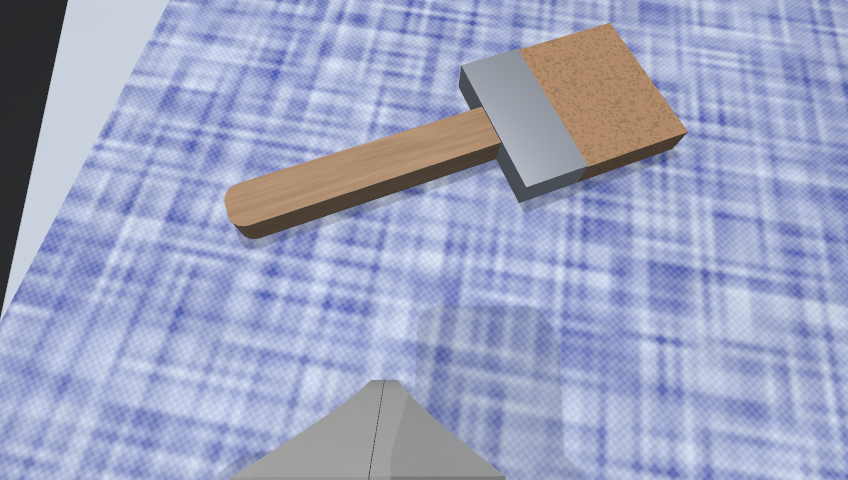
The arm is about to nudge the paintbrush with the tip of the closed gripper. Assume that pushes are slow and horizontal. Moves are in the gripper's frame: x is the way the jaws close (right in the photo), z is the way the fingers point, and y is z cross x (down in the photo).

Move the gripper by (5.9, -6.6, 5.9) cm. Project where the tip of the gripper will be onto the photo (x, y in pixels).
(540, 153)

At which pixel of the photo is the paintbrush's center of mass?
(501, 129)

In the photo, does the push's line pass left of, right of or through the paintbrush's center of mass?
Right of it

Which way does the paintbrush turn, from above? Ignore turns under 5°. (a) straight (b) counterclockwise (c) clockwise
b

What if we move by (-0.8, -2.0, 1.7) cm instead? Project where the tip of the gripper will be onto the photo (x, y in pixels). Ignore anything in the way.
(363, 303)

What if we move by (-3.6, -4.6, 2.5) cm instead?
(281, 224)

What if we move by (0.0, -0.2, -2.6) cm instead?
(378, 438)
